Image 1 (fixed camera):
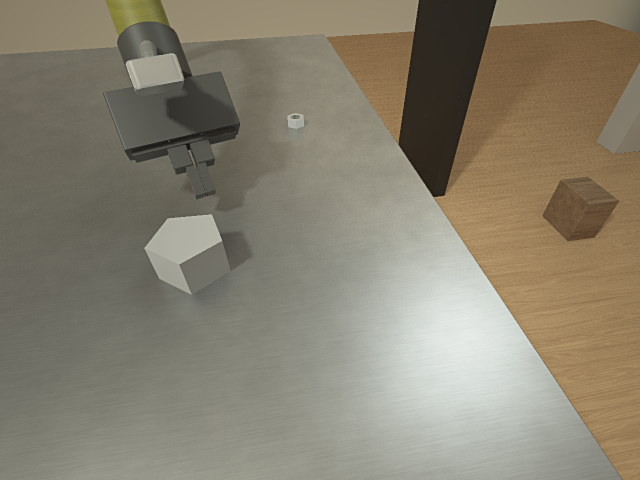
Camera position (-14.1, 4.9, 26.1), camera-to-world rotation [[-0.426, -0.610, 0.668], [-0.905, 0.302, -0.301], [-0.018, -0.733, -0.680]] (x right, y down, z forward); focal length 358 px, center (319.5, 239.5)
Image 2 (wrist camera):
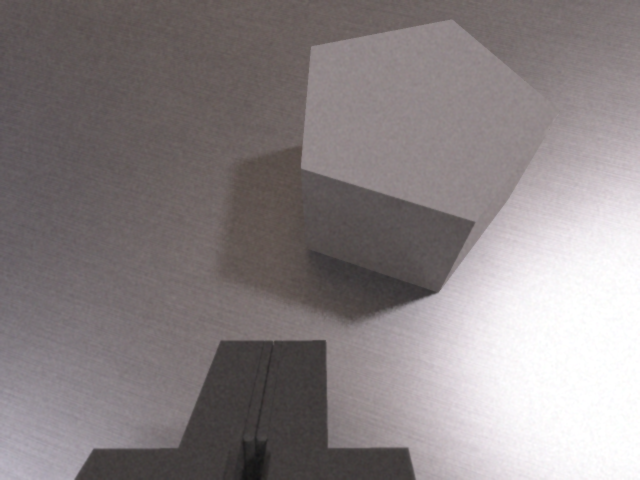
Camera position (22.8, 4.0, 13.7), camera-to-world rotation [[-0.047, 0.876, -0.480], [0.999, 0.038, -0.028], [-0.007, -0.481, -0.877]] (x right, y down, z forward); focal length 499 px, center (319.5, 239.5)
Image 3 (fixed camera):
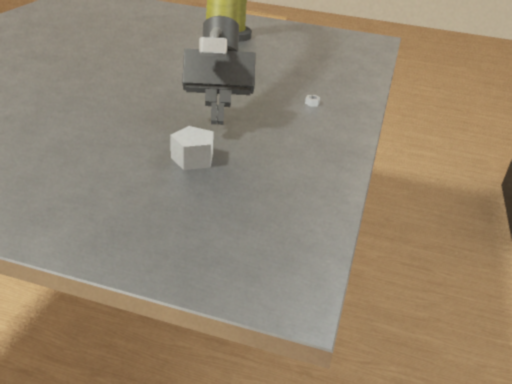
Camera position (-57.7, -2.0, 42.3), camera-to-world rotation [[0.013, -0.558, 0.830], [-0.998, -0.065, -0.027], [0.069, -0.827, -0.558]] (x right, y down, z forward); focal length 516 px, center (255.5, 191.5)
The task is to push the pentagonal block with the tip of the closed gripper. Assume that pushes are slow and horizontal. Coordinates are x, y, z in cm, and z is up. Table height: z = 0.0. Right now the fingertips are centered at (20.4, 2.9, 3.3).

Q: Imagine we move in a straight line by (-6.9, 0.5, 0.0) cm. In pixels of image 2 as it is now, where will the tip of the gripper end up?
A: (314, 125)

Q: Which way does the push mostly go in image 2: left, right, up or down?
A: up

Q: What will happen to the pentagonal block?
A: It slides, and turns clockwise by about 30° (seen from above).
